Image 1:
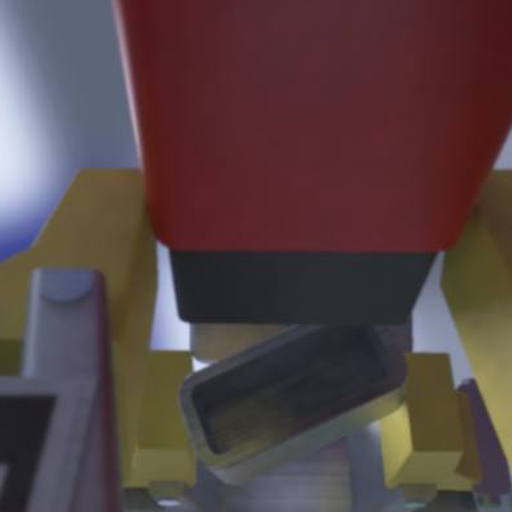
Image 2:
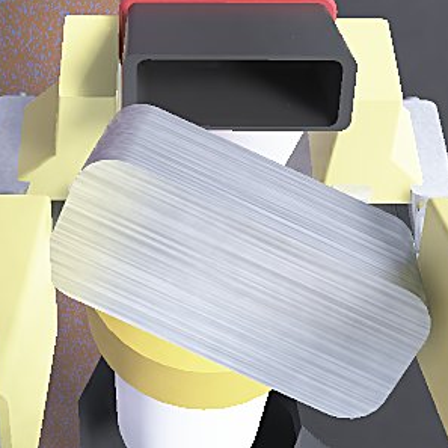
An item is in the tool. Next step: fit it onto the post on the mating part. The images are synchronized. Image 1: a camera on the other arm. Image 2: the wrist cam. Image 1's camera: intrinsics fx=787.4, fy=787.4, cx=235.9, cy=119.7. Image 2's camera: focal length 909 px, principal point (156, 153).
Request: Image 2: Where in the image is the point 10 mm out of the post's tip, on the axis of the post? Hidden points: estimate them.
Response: (244, 122)
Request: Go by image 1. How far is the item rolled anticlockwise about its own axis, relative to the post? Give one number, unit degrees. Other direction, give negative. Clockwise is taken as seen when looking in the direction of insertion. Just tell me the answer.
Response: -22
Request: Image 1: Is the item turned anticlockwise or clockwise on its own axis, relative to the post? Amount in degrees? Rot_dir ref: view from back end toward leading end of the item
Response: Clockwise, 22 deg
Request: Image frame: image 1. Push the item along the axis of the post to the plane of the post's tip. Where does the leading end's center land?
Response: (302, 316)
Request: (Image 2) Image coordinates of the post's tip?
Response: (238, 93)
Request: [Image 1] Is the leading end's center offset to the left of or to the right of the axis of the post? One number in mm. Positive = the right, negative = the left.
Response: 2
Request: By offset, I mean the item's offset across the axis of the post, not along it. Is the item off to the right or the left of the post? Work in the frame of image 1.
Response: It's off to the right.
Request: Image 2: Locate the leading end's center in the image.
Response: (244, 219)
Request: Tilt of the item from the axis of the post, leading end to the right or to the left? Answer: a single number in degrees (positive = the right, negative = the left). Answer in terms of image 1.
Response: -8
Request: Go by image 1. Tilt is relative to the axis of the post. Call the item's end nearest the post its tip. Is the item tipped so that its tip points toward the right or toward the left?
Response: Its tip points toward the left.
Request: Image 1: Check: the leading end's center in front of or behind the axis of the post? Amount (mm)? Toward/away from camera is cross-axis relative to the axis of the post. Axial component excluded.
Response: In front, 4 mm
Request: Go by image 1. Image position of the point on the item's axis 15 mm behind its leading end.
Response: (299, 401)
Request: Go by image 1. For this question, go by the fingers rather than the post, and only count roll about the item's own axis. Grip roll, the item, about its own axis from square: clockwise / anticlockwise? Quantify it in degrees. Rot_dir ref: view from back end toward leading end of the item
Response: Clockwise, 23 deg
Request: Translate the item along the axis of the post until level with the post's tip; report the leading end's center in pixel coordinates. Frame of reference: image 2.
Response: (228, 122)
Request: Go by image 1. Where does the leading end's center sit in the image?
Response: (291, 380)
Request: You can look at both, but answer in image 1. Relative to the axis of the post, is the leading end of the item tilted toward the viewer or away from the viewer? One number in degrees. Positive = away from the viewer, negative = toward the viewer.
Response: -6
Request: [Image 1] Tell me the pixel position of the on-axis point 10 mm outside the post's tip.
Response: (288, 313)
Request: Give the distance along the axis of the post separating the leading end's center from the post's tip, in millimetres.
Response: 28 mm
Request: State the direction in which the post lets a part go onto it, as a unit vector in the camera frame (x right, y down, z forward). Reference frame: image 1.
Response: [0.00, -0.60, -0.80]
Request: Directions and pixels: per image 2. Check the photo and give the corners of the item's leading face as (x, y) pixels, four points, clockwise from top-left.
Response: (123, 90), (427, 230), (357, 340), (71, 209)
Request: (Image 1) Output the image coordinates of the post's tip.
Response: (292, 286)
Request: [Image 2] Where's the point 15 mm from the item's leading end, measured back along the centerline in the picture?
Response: (234, 283)
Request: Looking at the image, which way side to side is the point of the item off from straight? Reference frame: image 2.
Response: Right
